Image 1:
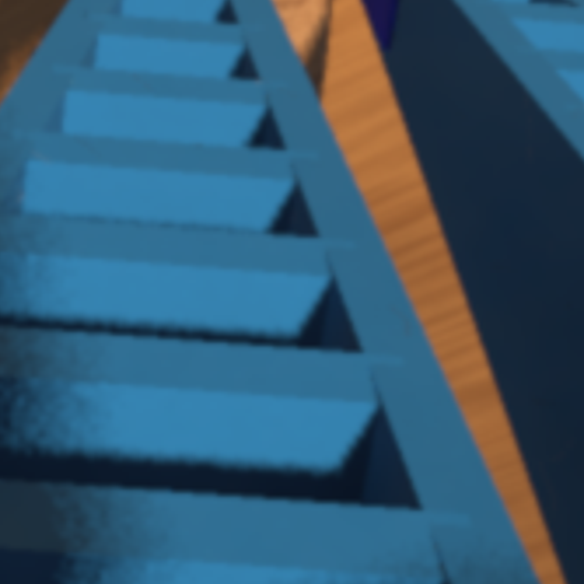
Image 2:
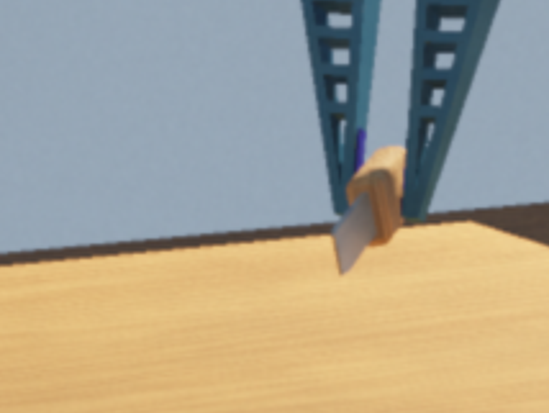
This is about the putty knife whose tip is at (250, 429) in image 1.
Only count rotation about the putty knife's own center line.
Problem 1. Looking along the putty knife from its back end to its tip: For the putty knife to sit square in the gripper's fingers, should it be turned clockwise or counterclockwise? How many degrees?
counterclockwise, 12°

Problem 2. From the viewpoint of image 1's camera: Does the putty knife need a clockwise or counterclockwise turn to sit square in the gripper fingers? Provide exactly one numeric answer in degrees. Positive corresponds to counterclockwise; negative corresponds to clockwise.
12

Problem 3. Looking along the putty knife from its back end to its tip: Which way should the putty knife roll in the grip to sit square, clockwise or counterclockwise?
counterclockwise

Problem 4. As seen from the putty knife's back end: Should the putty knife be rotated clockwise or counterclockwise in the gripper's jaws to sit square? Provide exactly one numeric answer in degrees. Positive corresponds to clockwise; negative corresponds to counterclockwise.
-12
